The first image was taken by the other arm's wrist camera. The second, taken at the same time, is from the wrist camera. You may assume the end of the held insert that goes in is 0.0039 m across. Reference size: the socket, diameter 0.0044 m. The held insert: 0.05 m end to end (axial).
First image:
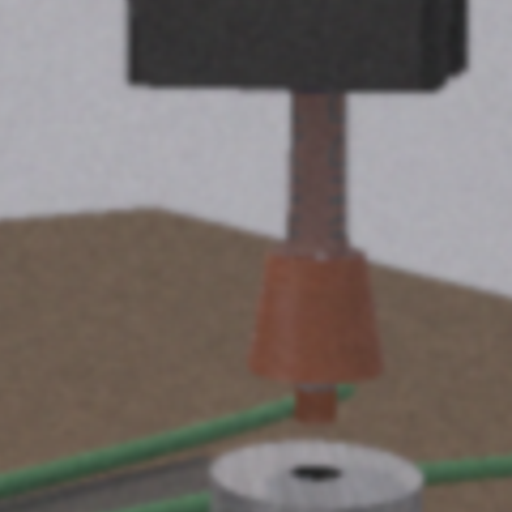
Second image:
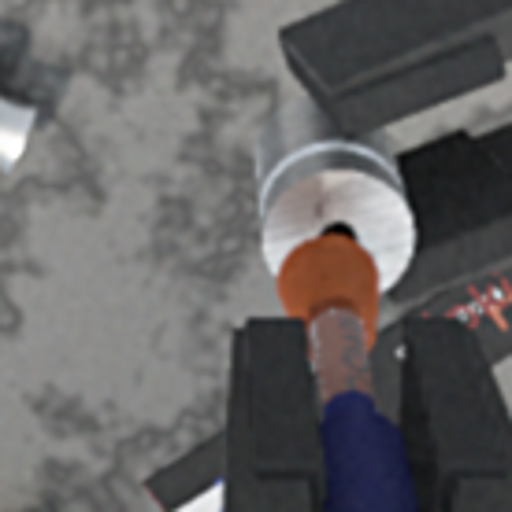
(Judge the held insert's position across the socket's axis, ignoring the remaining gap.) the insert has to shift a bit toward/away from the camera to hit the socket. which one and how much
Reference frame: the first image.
toward, 2.0 mm
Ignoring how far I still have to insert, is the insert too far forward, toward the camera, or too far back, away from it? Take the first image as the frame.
It's too far back.
